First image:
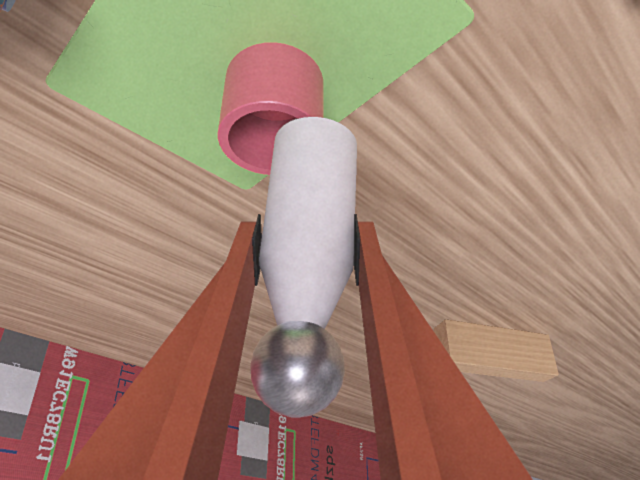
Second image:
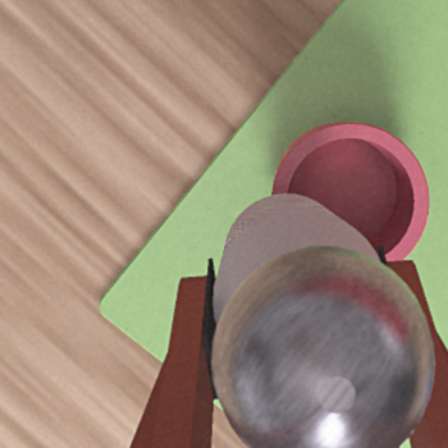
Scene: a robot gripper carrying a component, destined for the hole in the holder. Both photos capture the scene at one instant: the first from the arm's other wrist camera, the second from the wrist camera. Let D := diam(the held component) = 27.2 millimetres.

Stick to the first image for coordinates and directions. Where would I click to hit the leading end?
(315, 144)

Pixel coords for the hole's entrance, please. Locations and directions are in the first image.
(271, 141)

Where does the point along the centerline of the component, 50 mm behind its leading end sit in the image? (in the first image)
(304, 282)

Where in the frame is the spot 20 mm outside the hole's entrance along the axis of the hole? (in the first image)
(268, 186)

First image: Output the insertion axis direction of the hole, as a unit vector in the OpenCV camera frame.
[0.00, -0.84, 0.54]

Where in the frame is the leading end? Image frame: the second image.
(285, 255)

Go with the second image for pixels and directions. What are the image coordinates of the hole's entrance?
(350, 202)

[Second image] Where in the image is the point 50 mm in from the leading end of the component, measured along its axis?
(304, 306)

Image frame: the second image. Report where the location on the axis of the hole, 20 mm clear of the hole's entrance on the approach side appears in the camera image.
(359, 213)

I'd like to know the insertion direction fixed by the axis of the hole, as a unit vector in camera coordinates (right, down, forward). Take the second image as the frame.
[-0.02, -0.03, 1.00]

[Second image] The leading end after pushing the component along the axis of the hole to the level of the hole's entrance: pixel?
(285, 246)

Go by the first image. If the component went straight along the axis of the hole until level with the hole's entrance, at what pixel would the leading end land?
(316, 122)

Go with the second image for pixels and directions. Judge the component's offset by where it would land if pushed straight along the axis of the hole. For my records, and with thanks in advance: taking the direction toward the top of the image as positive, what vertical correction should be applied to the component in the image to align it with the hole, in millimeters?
+10.4 mm

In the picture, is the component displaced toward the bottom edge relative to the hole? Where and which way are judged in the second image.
Yes

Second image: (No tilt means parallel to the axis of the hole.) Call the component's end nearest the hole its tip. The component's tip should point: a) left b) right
b

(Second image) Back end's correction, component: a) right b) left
b

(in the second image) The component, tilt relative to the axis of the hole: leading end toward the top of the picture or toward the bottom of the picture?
down

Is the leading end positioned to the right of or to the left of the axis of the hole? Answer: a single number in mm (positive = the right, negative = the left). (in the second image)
-15.3

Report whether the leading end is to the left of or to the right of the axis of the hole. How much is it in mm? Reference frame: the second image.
left, 15.3 mm

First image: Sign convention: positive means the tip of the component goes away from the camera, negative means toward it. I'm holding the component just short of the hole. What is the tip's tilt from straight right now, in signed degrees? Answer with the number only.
-3

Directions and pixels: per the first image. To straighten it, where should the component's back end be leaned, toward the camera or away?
It should be leaned toward the camera.
